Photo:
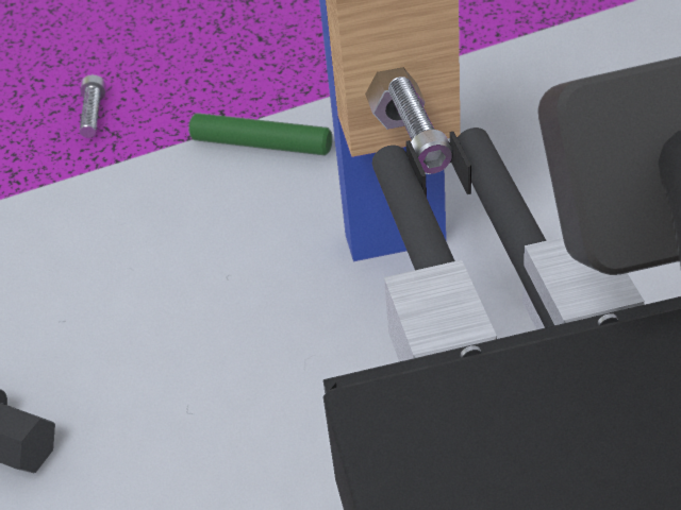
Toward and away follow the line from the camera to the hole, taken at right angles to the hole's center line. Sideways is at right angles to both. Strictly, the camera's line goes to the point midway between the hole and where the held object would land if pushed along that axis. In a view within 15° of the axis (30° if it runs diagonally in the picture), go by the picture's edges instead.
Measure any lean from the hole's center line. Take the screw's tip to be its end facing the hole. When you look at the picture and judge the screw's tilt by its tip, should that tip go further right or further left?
The tip should go further right.

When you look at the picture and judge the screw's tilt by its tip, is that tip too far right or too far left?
The tip is too far left.

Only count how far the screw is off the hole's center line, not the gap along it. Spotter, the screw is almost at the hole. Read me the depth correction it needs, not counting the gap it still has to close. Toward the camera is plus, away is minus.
-9.5 mm

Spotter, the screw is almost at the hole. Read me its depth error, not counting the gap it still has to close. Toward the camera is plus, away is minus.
+9.5 mm
